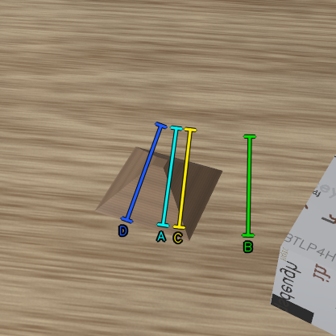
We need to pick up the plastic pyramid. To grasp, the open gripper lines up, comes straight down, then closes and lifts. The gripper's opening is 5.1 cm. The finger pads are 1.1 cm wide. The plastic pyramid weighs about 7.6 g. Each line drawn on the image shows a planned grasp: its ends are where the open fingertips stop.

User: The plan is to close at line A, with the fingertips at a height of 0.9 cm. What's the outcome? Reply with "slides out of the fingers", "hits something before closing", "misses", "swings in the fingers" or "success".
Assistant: slides out of the fingers
